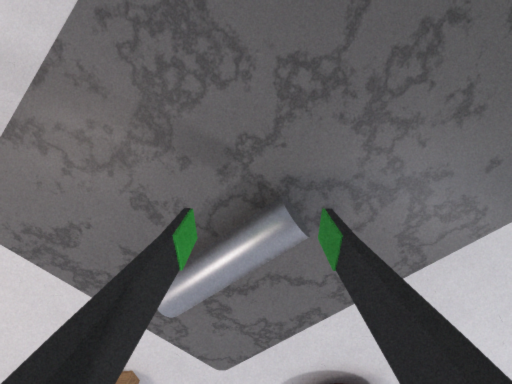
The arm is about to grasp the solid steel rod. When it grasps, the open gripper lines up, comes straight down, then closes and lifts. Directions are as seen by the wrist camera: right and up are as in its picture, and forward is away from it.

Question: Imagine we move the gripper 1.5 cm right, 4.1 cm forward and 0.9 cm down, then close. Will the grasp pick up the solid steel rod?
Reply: No
